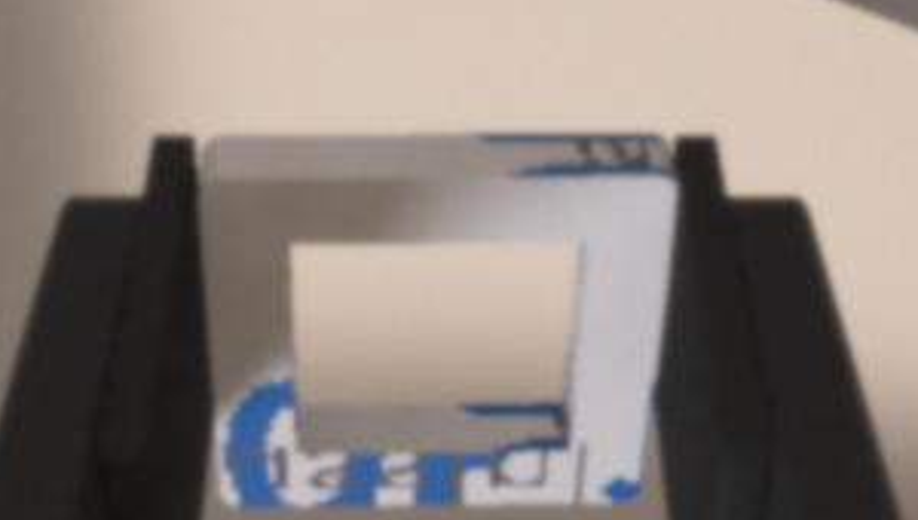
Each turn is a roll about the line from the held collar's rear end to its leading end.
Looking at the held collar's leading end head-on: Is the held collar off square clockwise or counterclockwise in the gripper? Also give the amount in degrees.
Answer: counterclockwise, 1°

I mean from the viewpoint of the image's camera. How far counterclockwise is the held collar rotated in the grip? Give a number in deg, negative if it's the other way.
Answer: -1
